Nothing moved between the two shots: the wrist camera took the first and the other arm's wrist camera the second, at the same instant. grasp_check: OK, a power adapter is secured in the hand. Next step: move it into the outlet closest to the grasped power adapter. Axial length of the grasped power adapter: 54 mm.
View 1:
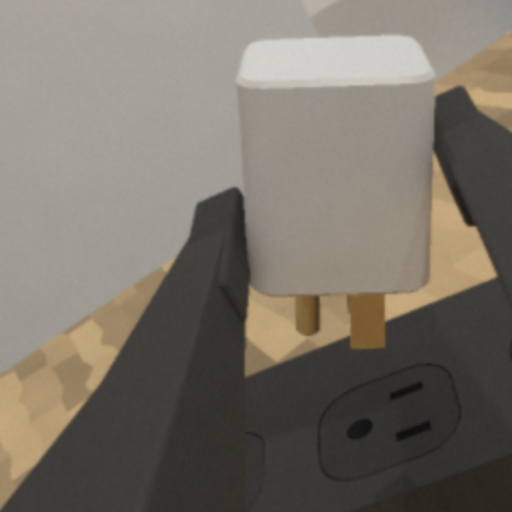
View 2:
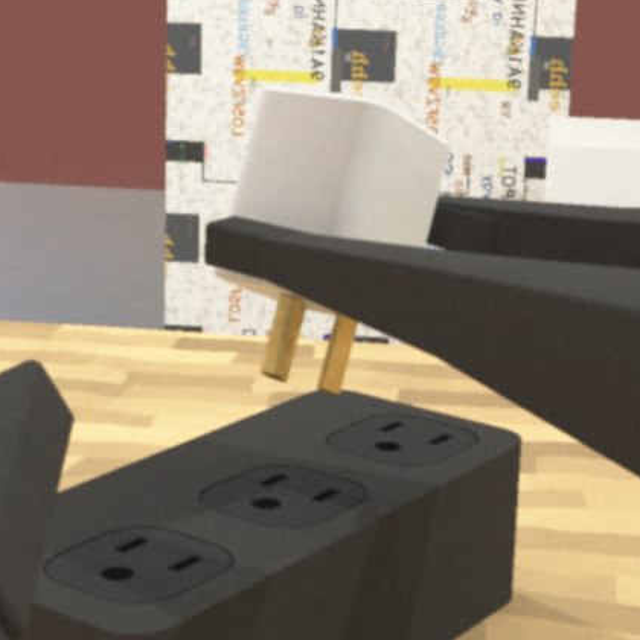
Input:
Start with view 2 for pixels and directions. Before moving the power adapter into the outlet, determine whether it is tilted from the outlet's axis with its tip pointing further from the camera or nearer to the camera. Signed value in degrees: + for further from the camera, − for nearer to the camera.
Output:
-20
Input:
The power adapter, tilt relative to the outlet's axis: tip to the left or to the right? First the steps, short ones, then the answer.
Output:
Tip at (287,381)
50 mm back along its center line: (352,134)
If it were straight, that would be at (293,125)
The difference has a component of 60.9 px to the right
At about 5.23 px/mm, that's 60.9 / 5.23 = 11.6 mm
Its rear end leans asin(11.6 / 50) = 13° that way, so its tip points to the left
So: left
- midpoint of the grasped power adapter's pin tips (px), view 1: (338,329)
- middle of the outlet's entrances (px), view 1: (386,419)
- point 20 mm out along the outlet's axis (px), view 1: (345,343)
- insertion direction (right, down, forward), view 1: [0.44, 0.83, 0.34]
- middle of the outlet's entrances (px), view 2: (284,494)
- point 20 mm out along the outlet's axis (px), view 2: (286,397)
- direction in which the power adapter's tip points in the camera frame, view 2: [-0.26, 0.96, -0.10]
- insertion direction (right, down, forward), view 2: [-0.02, 0.97, 0.24]
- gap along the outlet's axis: 23.2 mm
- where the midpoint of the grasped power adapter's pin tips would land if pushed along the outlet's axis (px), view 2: (284,494)
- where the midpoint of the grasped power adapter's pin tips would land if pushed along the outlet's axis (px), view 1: (386,418)
